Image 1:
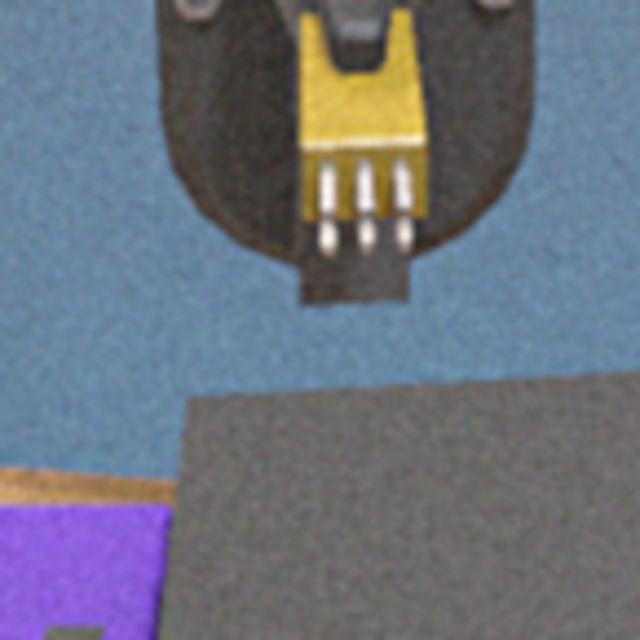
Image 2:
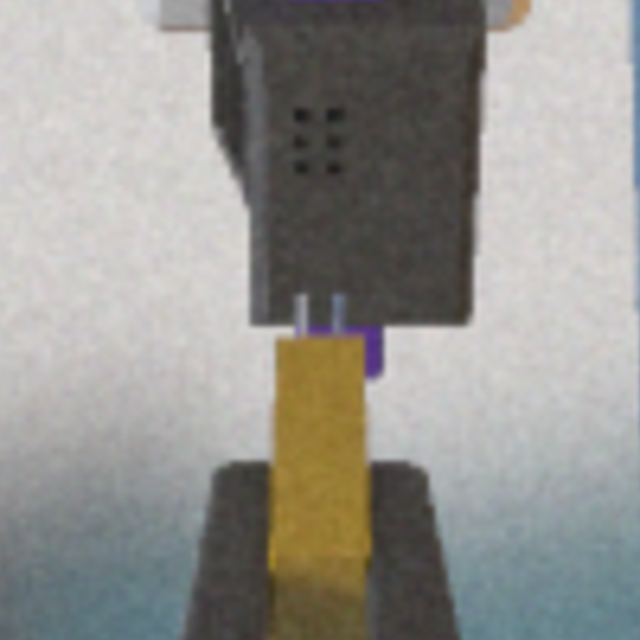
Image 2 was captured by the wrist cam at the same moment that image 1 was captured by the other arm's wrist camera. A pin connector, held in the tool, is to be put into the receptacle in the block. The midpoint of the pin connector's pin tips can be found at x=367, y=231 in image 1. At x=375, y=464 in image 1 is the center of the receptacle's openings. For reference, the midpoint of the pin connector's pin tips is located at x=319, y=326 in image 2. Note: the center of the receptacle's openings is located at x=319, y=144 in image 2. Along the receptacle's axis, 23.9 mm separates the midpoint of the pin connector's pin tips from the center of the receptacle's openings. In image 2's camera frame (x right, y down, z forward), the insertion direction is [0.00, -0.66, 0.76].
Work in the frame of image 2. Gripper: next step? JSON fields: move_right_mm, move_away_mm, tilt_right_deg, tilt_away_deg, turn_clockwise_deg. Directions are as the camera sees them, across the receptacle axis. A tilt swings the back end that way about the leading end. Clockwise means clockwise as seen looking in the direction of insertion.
{"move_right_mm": -0.1, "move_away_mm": -0.2, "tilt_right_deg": 0, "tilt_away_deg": 0, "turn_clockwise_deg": 0}
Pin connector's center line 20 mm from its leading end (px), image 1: x=359, y=96
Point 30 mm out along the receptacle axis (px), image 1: x=361, y=185
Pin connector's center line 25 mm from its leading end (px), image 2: x=319, y=560
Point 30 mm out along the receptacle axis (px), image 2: x=318, y=376
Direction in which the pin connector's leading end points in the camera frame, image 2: [0.00, -0.65, 0.76]
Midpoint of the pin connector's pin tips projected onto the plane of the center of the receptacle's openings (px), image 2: x=320, y=146
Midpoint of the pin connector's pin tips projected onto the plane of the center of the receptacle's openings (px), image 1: x=379, y=464

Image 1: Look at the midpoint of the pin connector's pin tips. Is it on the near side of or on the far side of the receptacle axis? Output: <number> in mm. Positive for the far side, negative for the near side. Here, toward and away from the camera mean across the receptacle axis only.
0.1

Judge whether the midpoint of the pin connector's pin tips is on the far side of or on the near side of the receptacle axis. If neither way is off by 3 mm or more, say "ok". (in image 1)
ok
